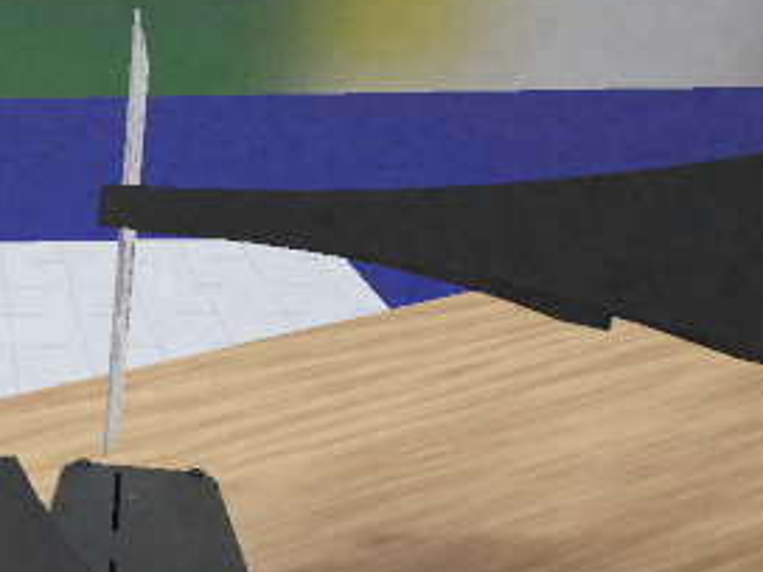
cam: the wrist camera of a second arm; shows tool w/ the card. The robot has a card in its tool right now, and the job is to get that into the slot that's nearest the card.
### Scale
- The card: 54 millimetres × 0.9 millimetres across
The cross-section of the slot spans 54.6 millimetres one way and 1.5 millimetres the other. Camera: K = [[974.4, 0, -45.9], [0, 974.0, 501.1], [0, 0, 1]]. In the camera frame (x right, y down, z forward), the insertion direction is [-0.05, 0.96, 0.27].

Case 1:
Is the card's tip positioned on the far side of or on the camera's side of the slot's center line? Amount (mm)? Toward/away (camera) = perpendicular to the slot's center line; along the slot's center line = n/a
Hard to tell from this view: somewhere between 1.0 mm to the camera's side and 10.0 mm to the far side. A closer look or another angle would help.
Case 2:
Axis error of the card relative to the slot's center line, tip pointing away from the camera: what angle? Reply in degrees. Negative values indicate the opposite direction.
-1
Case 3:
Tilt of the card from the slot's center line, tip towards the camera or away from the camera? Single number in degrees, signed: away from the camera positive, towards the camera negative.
-1
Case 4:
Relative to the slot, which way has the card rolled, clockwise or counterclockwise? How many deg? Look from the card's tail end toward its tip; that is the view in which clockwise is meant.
3 deg clockwise
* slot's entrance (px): x=117, y=498
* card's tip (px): x=113, y=433
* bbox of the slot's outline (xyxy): [111, 473, 121, 530]
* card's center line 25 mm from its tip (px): x=121, y=327
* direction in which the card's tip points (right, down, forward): [-0.03, 0.97, 0.25]
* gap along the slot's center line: 15.4 mm
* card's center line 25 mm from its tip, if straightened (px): x=123, y=327
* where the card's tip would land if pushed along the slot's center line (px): x=107, y=496
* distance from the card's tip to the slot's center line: 2.7 mm
